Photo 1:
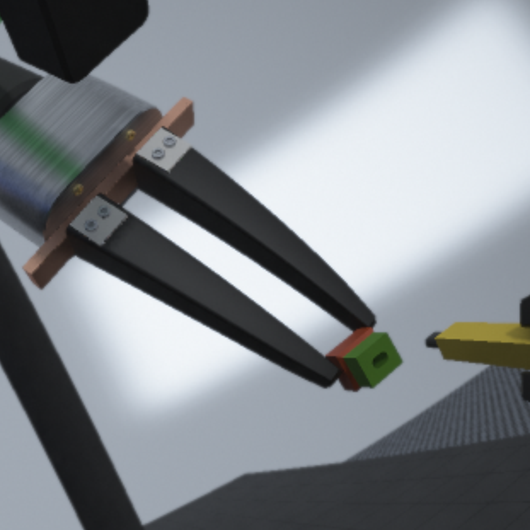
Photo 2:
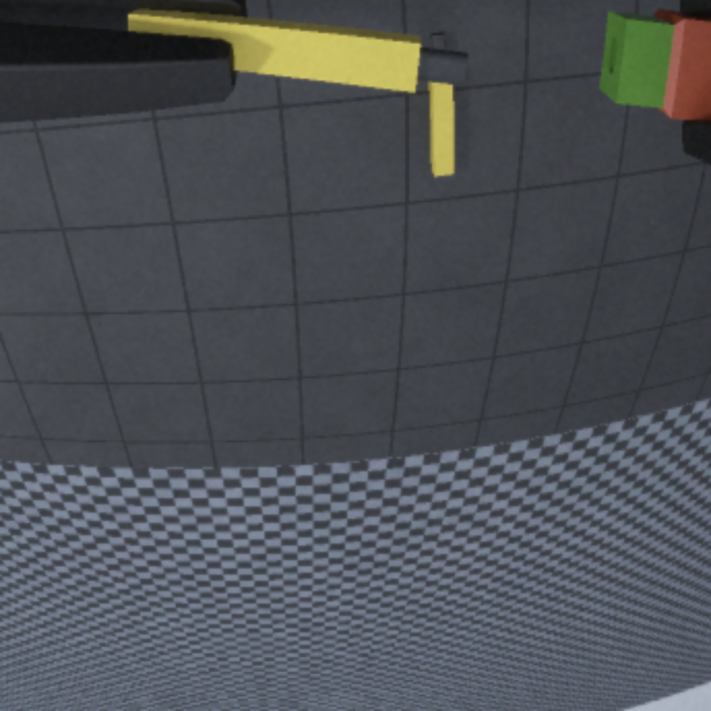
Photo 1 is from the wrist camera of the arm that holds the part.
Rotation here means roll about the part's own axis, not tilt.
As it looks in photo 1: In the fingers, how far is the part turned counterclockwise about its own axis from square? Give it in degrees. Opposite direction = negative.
31
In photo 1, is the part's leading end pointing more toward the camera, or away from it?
Away
